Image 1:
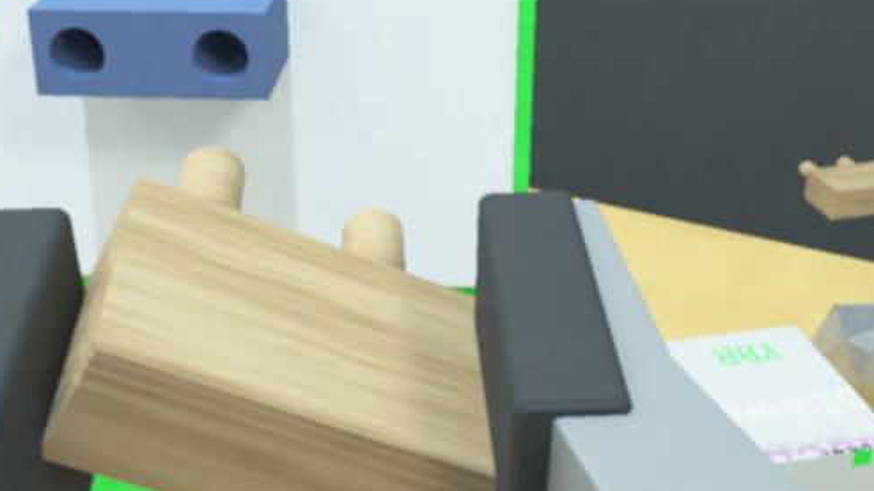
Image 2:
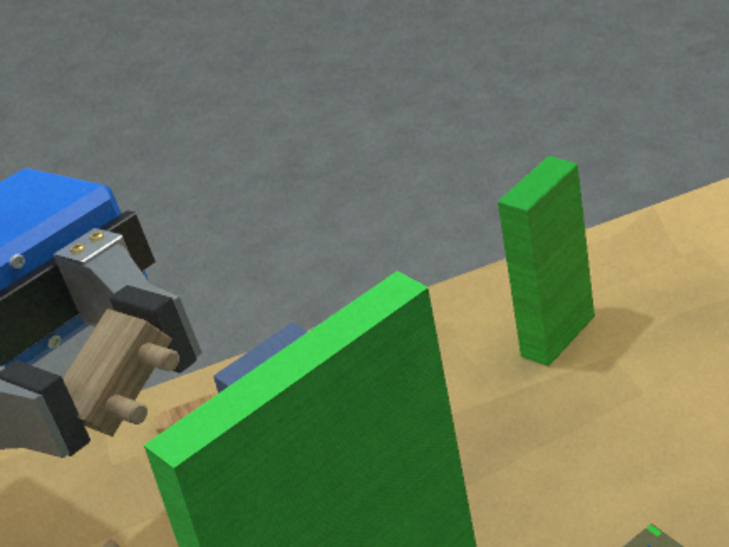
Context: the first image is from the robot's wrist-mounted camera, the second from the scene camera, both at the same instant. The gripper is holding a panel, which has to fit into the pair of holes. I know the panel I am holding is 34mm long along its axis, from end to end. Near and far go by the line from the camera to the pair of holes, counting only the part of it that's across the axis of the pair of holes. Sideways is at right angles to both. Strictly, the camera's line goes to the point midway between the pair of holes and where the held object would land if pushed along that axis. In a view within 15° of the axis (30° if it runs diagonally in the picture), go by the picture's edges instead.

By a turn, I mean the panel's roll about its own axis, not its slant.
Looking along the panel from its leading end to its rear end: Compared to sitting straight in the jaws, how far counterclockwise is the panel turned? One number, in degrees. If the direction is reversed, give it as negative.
+28

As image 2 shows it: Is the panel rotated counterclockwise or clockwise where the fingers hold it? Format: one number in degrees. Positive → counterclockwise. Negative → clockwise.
+28

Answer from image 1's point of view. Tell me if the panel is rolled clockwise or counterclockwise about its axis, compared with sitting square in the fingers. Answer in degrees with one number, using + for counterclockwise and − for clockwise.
-28

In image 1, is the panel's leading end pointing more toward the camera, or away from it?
away

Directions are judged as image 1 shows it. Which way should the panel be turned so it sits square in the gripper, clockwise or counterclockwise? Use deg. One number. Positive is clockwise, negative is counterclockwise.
-28
